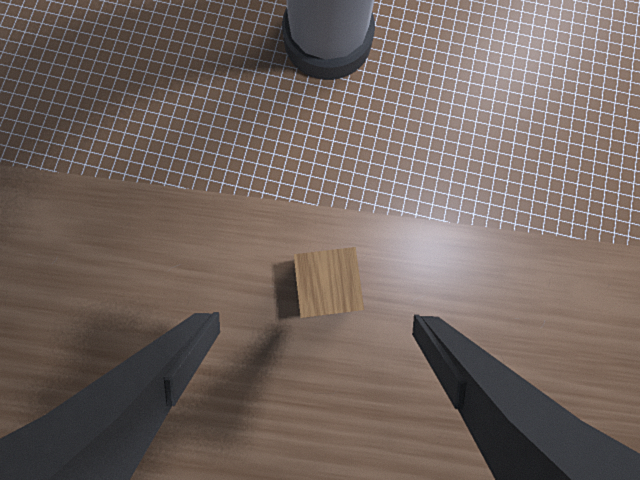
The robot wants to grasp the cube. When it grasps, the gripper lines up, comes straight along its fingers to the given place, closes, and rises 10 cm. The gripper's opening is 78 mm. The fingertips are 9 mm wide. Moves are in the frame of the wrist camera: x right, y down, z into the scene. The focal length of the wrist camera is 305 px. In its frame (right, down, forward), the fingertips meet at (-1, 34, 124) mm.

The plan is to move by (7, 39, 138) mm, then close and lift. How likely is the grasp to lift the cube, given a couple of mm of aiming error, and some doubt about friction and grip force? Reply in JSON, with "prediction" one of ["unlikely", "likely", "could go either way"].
{"prediction": "unlikely"}
